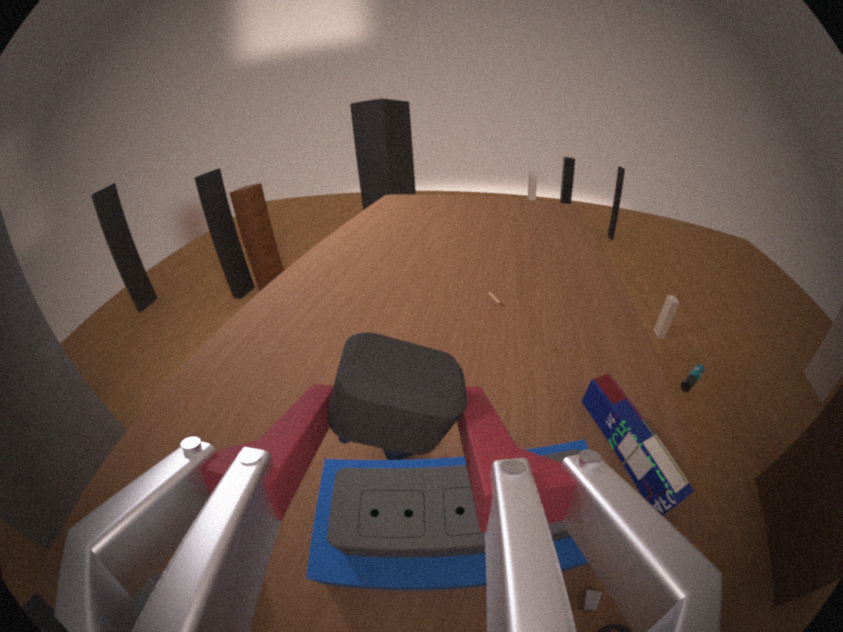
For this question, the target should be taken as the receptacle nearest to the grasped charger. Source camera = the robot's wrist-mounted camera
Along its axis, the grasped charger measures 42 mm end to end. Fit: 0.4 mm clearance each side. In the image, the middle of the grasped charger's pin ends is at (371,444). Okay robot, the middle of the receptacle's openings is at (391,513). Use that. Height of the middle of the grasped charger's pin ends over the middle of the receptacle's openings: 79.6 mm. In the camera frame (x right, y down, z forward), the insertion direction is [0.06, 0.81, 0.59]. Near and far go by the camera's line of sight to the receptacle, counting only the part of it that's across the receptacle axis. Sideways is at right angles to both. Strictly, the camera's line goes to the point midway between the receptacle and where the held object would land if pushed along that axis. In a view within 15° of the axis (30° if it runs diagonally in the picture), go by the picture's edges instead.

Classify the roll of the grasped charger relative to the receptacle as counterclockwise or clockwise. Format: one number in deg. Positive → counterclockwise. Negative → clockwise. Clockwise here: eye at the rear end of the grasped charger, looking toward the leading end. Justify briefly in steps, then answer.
Across its leading end, its midline runs from (338,437) to (403,451)
Matched to the receptacle, that would run from (338,437) to (403,450)
So it's rolled about 1° clockwise
Final answer: -1

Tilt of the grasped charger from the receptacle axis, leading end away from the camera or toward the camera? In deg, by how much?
away, 11°

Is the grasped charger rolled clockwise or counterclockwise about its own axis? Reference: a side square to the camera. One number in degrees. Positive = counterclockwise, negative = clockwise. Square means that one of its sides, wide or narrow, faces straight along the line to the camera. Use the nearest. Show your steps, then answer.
Across its leading end, its midline runs from (338,437) to (403,451)
Square to the camera, that would run from (341,429) to (401,458)
So it's rolled about 16° counterclockwise
Final answer: +16

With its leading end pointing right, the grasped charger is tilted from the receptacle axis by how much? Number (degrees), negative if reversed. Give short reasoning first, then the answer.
Leading end at (371,444)
30 mm back along its center line: (395,395)
If it were straight, that would be at (351,389)
The difference has a component of 38.7 px right
At about 3.61 px/mm, that's 38.7 / 3.61 = 10.7 mm
Its rear end leans asin(10.7 / 30) = 21° that way, so its leading end points left
Final answer: -21
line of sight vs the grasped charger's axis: 31°
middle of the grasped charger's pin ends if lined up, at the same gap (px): (359,444)
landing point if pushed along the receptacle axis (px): (398,513)
